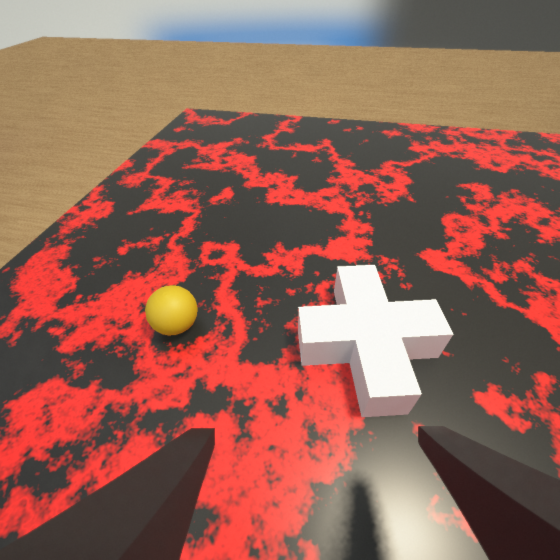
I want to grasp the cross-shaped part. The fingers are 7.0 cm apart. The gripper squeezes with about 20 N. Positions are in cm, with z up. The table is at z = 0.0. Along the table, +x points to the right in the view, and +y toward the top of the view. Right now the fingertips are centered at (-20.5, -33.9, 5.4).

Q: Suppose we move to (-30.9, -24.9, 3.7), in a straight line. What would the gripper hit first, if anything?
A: Nothing

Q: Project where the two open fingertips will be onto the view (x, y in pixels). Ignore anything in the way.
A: (60, 283) and (181, 282)

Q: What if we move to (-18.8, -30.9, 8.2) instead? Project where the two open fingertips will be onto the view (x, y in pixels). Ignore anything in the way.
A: (261, 317) and (464, 314)

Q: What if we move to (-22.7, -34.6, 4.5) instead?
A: (153, 466) and (353, 465)

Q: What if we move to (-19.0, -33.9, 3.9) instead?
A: (260, 449) and (445, 447)

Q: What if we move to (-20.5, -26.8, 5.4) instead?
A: (234, 285) and (376, 283)
